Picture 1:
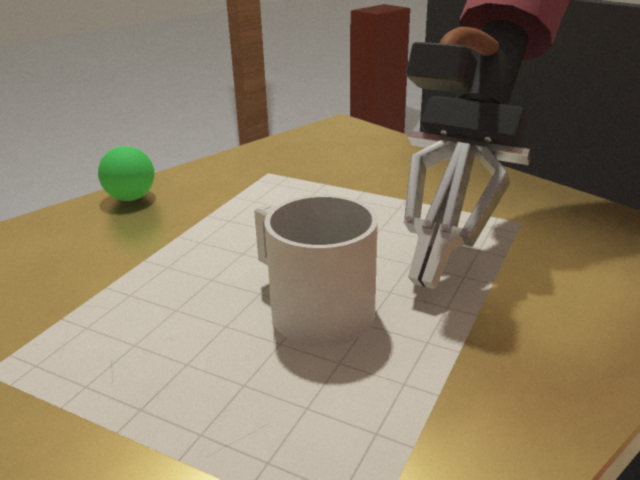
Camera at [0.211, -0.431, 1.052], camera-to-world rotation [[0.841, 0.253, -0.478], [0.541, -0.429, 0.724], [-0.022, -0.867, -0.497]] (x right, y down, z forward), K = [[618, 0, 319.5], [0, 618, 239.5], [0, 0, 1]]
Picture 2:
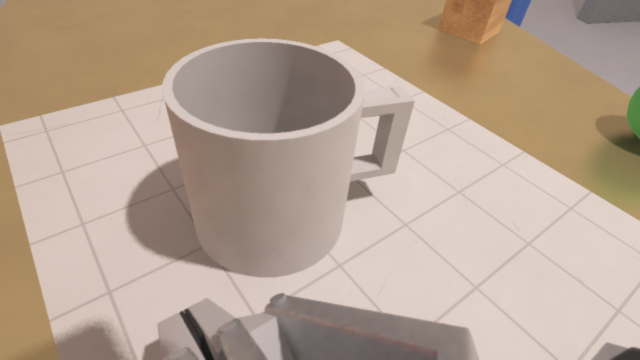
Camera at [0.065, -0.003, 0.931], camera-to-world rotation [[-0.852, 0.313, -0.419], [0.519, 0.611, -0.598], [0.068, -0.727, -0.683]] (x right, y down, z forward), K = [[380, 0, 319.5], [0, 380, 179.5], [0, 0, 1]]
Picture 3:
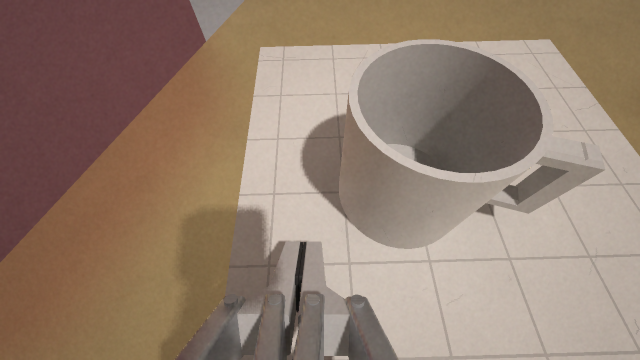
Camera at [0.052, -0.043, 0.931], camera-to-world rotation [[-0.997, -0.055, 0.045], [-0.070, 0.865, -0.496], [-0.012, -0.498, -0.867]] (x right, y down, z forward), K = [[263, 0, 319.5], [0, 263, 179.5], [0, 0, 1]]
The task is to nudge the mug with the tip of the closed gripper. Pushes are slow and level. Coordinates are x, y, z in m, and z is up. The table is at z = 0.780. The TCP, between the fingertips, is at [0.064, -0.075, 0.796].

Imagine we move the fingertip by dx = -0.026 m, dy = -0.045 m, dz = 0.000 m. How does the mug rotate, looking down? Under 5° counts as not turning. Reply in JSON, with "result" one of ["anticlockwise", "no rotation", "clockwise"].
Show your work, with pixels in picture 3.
The push goes from [303, 257] to [354, 183].
In picture 3, it goes mostly up.
The center of mass is at [423, 164]. Projected to the push's height, it's at [414, 180].
The push's line passes left of the center of mass.
Pushing up, left of the center of mass, turns it clockwise.
Answer: {"result": "clockwise"}

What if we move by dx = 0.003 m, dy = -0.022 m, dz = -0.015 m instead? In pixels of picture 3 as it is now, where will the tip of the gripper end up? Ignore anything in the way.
[303, 226]
